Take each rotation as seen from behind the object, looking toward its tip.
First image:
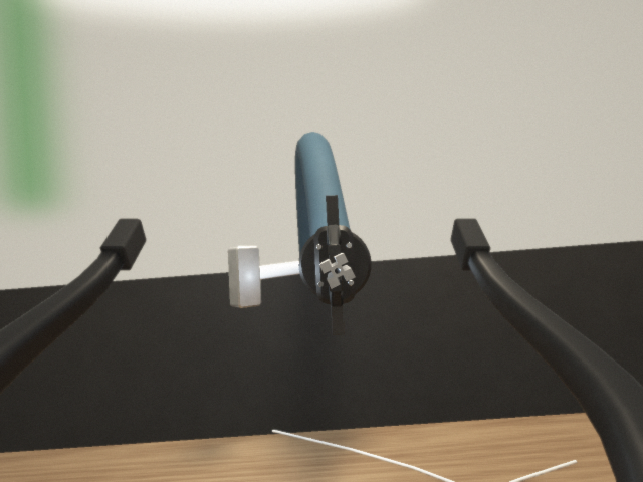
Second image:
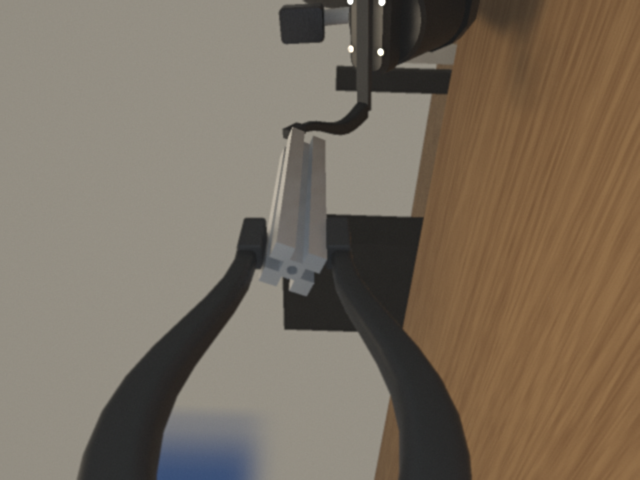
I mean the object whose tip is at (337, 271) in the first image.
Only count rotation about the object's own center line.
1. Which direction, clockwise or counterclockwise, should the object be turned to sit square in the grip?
Counterclockwise

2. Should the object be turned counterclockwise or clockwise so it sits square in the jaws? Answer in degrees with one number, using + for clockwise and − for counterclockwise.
-23.4
